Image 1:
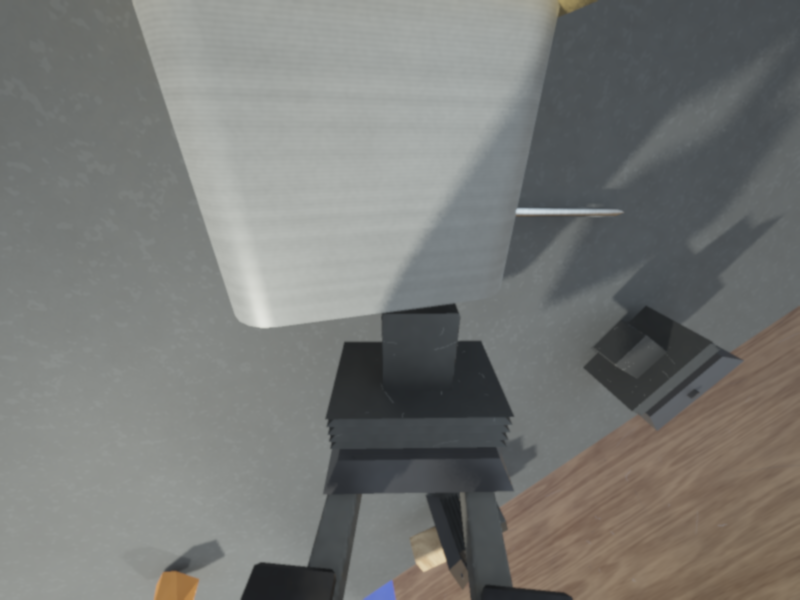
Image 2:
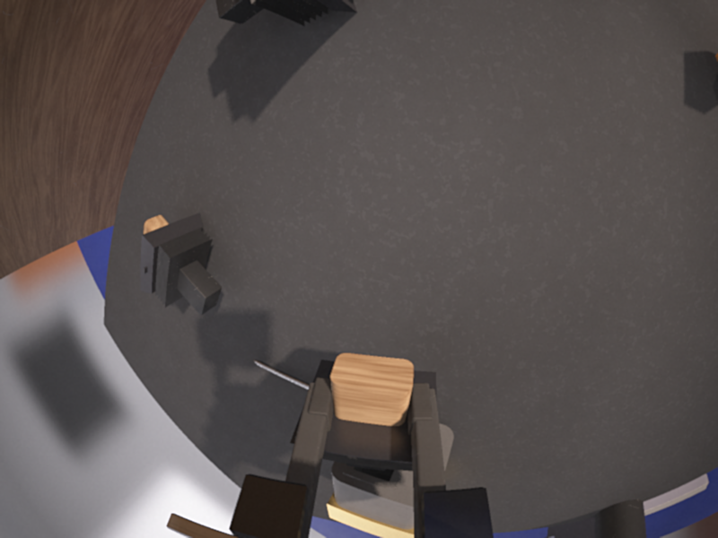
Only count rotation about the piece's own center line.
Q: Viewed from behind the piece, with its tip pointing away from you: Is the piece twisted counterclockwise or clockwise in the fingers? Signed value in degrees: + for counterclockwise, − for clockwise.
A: -5
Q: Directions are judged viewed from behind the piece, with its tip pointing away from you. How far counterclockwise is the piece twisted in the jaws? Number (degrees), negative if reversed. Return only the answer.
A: -5
